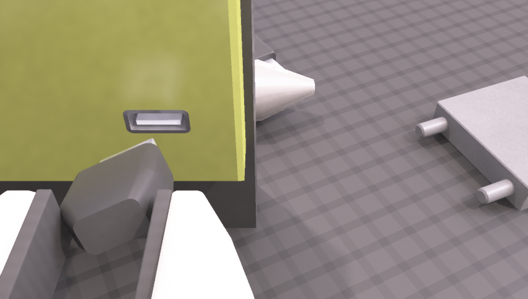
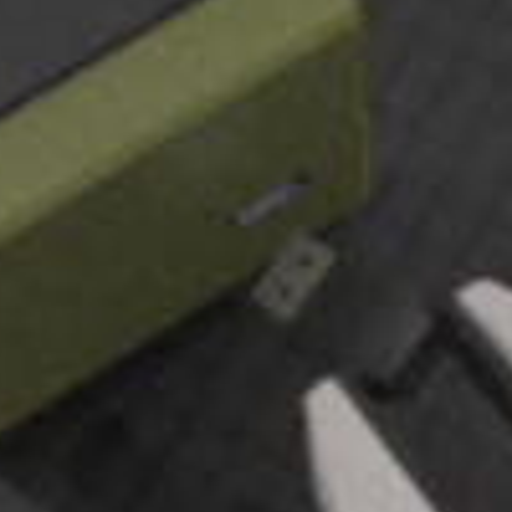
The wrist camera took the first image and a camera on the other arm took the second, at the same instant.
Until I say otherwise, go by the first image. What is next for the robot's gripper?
Swing the held USB plug's tail end 27° away from the viewer, pivoting on its tip. Turn it 20° clockwise, as seen from its tail end. Shift the held USB plug 3.4 mm to the right and 3.7 mm toward the viewer. Then guide it straight in.

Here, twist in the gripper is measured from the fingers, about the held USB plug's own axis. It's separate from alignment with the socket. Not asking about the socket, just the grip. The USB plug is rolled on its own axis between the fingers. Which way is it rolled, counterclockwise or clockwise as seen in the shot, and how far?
Counterclockwise, 22°

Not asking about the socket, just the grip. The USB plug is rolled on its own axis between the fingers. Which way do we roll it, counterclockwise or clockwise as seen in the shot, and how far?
Clockwise, 22°

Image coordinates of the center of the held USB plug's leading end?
[131, 158]

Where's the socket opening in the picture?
[157, 121]

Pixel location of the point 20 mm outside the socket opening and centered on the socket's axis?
[141, 190]

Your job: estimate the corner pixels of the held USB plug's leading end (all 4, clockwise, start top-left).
[99, 160], [152, 137], [162, 156], [109, 179]

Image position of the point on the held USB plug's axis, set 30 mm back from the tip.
[114, 220]

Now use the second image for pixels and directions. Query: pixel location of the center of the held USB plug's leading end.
[280, 268]

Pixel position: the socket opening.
[270, 201]

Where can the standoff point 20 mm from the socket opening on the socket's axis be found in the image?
[346, 302]

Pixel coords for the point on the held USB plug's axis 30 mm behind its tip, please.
[409, 356]

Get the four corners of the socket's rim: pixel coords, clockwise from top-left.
[234, 215], [303, 172], [305, 187], [238, 230]

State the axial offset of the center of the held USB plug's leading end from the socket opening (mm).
8.9 mm

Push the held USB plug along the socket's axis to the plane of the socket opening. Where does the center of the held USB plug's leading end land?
[247, 223]

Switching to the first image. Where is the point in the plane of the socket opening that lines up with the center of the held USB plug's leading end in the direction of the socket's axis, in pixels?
[138, 129]

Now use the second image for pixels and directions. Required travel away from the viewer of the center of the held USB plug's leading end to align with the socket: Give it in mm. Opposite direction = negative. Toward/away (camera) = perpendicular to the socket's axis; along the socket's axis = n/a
-1.4

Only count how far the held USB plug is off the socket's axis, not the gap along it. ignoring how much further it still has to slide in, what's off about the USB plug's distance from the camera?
it's too far
